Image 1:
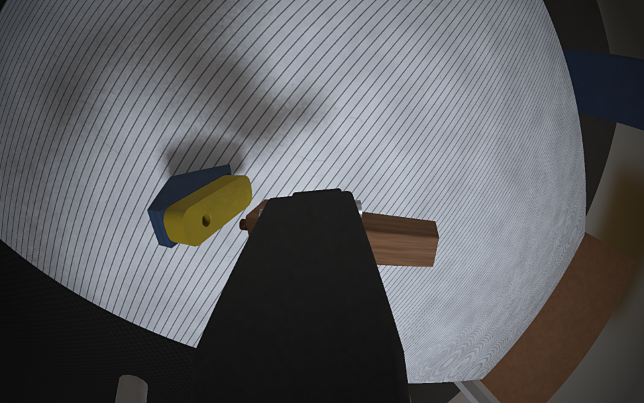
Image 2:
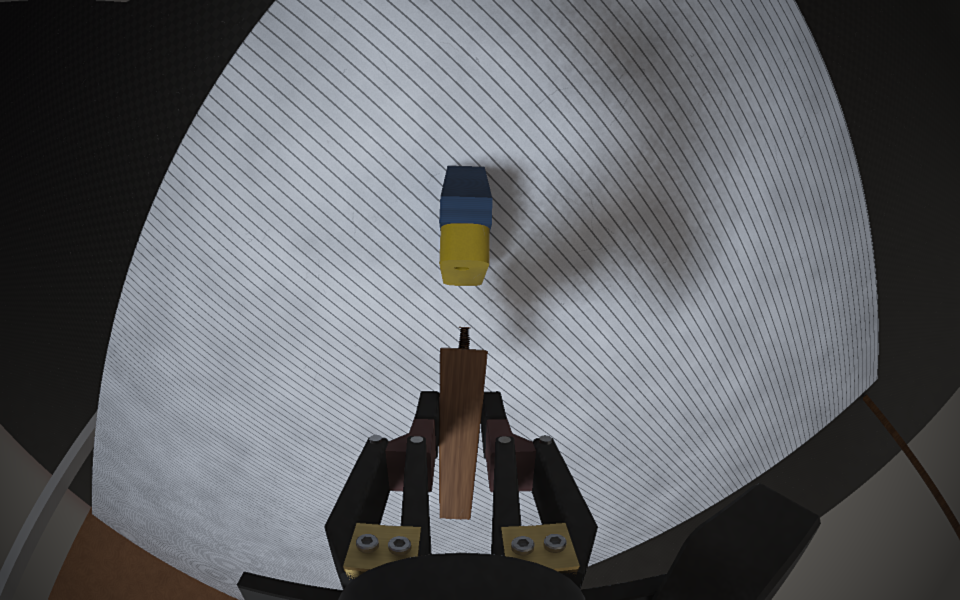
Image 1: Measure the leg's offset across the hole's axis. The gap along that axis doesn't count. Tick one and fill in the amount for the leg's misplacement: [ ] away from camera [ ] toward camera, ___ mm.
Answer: Toward camera, 4.3 mm
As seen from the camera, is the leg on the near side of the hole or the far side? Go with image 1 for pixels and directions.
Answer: near
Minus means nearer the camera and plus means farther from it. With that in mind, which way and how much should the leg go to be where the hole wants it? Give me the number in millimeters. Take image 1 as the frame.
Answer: +4.3 mm
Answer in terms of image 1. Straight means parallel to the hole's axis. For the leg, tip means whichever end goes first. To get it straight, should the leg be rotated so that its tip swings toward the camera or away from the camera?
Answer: Away from the camera
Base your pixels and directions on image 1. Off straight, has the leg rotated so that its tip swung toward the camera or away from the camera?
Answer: Toward the camera
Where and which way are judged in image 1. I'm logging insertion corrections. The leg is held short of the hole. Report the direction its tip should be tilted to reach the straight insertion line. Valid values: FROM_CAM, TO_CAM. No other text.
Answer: FROM_CAM
